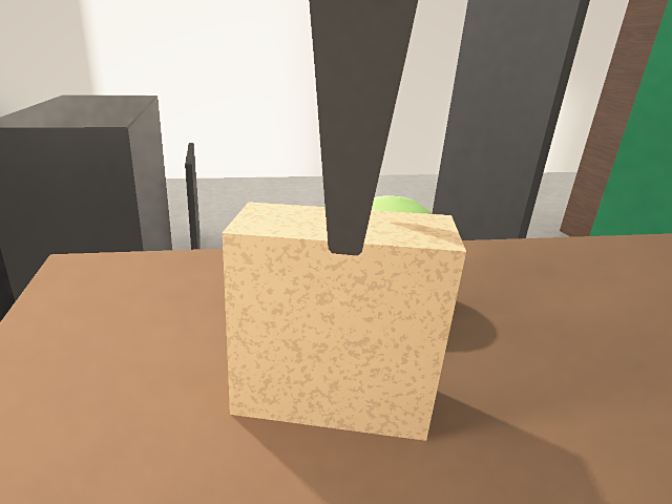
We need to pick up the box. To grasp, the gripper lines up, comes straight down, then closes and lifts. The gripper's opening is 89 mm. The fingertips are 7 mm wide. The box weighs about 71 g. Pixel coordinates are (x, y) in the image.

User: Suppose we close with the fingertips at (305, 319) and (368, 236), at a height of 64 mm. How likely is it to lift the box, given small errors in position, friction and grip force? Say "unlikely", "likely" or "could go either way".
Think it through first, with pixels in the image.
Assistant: Way in: clear.
The fingers overlap it by 20 mm from their tips.
Width at the pads: 43 mm
Once gripped, the pads press on it about 10° from head-on.
Weight: about 71 g
Center of mass: (335, 319), 2 mm horizontally from the middle of where it's gripped
The pads can hold that.
Answer: likely
